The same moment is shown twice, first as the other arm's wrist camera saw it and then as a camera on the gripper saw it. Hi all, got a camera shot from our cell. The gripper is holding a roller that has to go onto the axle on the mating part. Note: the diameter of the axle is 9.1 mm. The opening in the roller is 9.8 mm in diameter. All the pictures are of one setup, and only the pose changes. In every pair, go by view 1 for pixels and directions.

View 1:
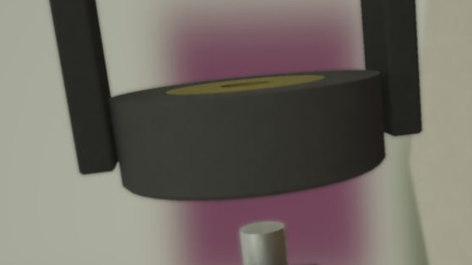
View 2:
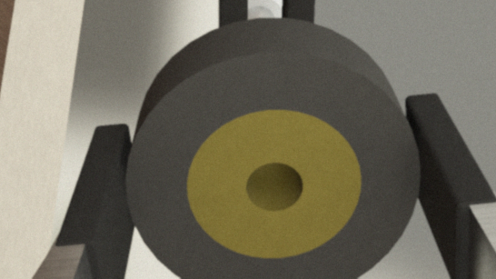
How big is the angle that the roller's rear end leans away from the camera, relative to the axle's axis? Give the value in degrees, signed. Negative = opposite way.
0
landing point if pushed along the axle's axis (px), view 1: [262, 227]

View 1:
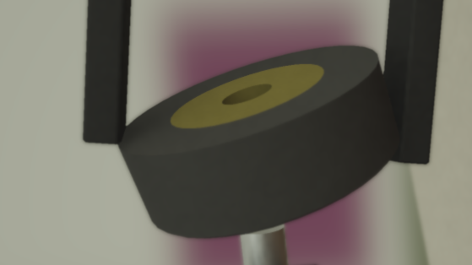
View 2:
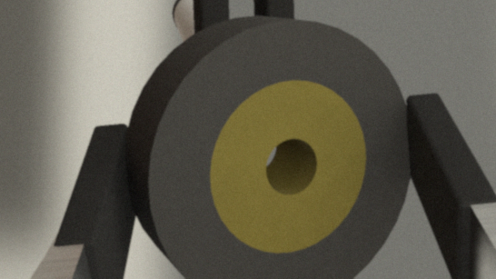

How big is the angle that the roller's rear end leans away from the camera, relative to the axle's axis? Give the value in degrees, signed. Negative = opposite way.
-10
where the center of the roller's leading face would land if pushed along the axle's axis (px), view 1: [279, 225]
